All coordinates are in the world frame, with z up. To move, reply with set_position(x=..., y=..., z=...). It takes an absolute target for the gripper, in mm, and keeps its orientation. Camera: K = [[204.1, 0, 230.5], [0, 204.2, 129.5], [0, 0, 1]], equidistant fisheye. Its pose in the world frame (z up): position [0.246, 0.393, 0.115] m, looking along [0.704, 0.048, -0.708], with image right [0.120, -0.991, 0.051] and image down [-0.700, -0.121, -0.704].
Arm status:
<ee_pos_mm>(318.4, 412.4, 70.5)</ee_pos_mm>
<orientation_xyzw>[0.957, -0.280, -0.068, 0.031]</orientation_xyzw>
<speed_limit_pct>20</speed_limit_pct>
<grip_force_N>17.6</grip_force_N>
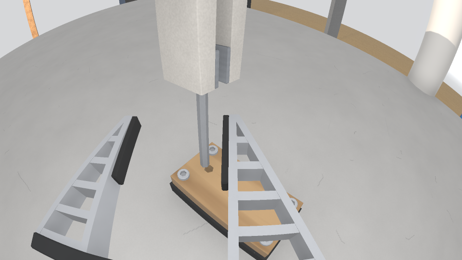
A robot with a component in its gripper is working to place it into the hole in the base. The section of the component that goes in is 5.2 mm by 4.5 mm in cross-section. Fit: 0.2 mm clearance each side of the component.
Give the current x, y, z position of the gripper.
(318.4, 412.4, 70.5)
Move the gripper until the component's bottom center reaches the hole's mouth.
set_position(x=317.4, y=410.0, z=68.6)
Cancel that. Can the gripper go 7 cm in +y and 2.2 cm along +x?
set_position(x=340.4, y=482.4, z=70.5)
